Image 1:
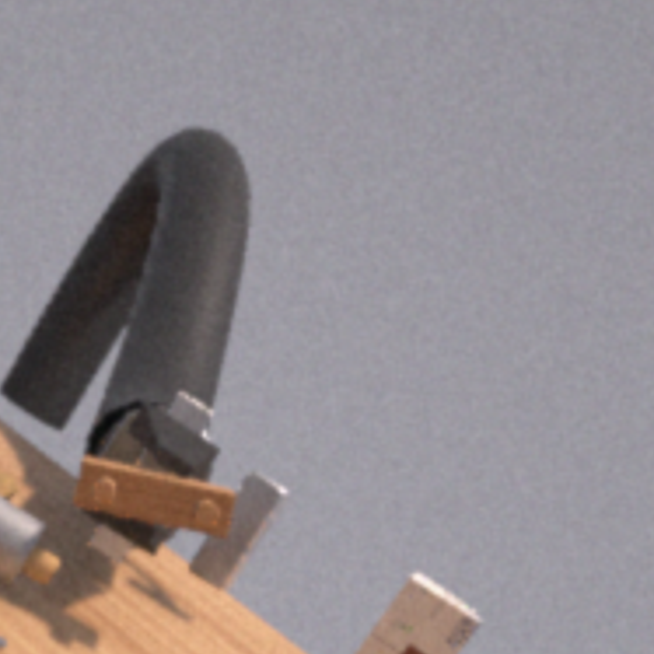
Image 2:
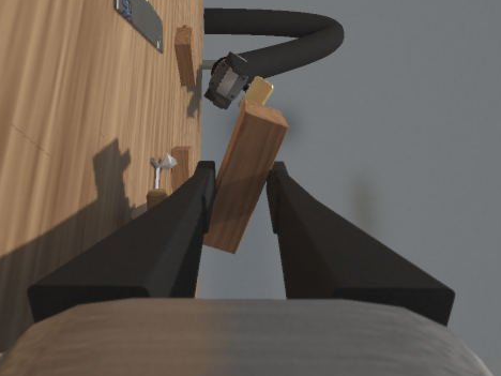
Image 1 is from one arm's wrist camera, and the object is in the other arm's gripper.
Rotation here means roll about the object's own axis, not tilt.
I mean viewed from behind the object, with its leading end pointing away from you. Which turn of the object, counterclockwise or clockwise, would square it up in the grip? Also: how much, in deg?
19° counterclockwise
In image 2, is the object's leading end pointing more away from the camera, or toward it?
away
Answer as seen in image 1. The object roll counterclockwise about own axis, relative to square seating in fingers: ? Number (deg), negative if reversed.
19
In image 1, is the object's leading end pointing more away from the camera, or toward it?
toward
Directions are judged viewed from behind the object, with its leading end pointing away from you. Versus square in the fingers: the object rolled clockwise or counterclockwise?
clockwise
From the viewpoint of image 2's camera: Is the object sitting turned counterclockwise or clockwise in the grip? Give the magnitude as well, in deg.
19° clockwise
